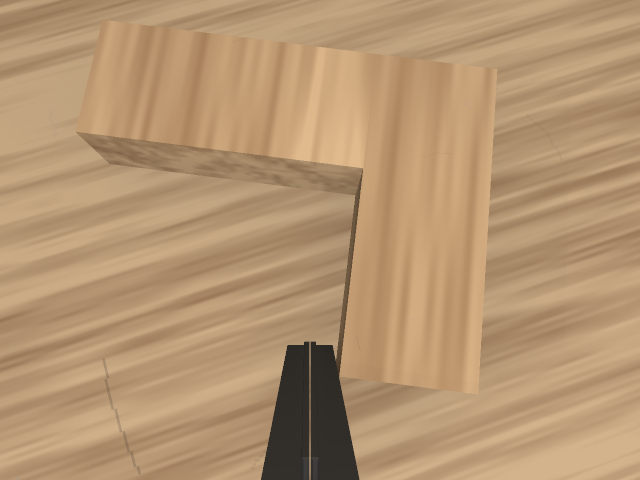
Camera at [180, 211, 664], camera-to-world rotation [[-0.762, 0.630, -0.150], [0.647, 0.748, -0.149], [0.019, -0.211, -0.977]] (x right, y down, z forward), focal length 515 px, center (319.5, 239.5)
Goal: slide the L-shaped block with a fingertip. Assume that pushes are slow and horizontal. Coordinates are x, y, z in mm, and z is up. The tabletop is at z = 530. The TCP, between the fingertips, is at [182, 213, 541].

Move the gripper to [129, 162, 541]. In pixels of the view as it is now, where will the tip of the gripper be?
[337, 77]

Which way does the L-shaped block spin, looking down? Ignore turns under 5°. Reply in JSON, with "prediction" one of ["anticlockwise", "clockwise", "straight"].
{"prediction": "straight"}
